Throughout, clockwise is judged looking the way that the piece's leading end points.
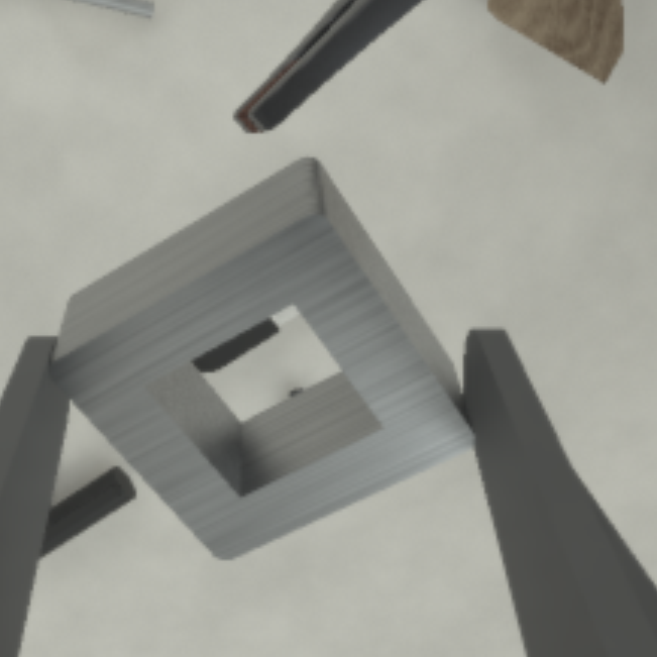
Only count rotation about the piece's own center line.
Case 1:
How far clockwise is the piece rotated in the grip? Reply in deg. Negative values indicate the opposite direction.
-32
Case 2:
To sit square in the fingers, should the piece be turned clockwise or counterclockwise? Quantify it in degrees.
Clockwise, 32°
